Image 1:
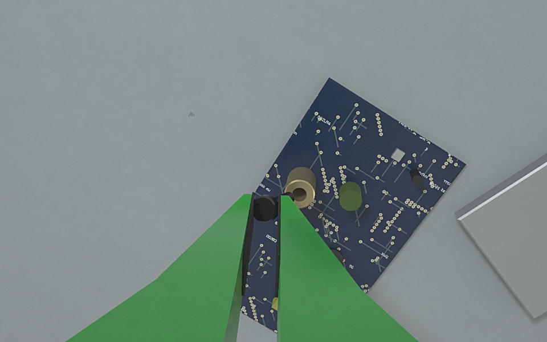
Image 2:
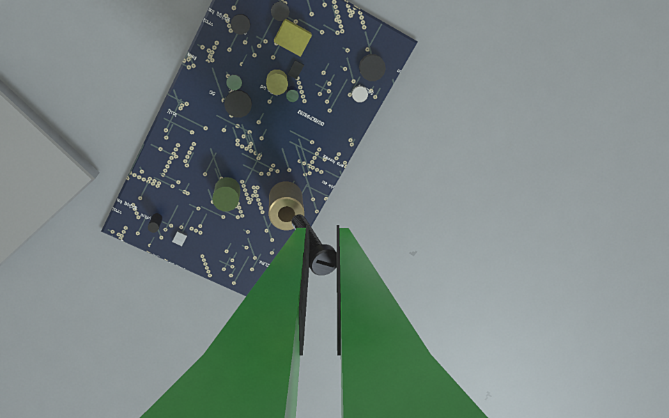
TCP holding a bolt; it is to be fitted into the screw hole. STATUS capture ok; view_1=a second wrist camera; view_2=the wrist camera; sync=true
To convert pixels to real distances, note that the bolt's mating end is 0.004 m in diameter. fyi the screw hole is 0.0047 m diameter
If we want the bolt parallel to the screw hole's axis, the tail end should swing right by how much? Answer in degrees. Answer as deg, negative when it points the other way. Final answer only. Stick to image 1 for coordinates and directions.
+17
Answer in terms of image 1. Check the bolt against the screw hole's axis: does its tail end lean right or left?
Left
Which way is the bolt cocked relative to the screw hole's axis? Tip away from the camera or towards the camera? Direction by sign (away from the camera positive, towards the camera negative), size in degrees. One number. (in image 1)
+8
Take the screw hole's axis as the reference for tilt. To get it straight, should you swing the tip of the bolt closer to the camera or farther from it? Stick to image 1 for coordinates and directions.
closer
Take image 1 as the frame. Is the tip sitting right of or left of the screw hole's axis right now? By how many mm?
Left, 3.0 mm
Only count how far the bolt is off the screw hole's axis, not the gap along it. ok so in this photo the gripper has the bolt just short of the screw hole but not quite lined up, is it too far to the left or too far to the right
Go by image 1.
too far to the left
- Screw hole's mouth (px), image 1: [299, 194]
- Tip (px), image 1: [289, 197]
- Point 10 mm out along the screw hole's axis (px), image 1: [297, 206]
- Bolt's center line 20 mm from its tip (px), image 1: [265, 208]
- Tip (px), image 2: [298, 220]
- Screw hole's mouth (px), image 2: [286, 214]
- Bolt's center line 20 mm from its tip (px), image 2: [323, 260]
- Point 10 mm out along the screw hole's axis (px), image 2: [287, 228]
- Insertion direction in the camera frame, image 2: [-0.08, -0.35, 0.93]
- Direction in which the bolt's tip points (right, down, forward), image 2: [-0.35, -0.48, 0.80]
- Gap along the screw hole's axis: 4.1 mm
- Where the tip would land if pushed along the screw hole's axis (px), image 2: [297, 214]
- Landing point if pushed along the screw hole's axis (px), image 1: [289, 193]
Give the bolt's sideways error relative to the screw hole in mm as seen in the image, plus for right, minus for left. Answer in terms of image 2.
+3.0 mm
